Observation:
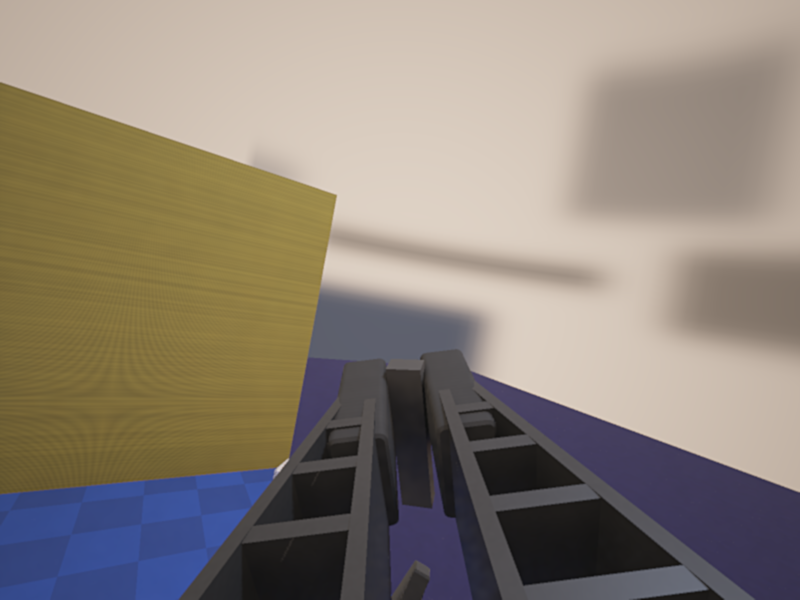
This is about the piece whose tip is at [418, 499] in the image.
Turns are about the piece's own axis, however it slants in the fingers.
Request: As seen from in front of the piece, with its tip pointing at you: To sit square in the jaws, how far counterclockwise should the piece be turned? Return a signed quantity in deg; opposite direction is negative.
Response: -16.5

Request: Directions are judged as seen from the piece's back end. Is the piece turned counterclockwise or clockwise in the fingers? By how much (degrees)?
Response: 16.5° clockwise

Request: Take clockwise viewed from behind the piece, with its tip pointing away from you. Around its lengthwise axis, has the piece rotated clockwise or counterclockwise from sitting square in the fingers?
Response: clockwise

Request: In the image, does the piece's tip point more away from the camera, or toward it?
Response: away
